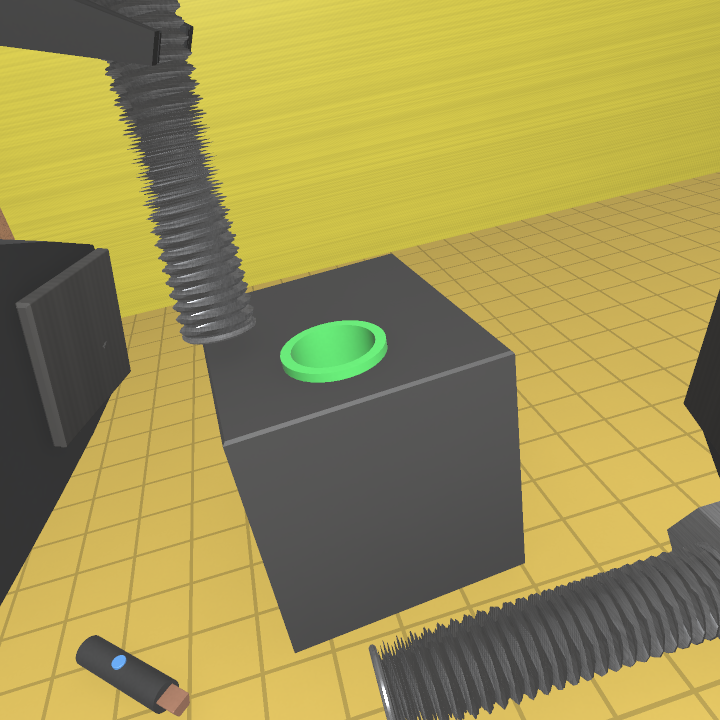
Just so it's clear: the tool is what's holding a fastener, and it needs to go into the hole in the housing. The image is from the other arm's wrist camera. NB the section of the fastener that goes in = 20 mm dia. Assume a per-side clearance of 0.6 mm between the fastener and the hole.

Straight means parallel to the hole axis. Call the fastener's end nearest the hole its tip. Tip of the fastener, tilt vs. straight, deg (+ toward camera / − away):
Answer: 8°
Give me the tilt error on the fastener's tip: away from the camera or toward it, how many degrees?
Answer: Toward the camera, 8°
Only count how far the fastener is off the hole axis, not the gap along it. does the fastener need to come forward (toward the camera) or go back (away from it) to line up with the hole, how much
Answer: forward, 16 mm
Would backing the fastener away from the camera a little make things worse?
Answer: Yes
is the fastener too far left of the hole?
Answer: yes
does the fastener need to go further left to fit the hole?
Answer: no
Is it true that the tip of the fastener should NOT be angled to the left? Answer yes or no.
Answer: yes
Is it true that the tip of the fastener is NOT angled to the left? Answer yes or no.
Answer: no
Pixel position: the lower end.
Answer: x=220, y=331
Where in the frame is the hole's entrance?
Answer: x=332, y=345
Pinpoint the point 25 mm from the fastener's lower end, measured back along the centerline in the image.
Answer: x=194, y=236
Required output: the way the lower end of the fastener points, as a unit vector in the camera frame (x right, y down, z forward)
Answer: [0.17, 0.92, 0.35]
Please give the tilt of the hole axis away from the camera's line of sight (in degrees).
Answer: 63
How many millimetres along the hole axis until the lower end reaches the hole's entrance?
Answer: 4 mm
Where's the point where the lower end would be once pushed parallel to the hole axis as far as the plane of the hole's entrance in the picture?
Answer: x=224, y=344
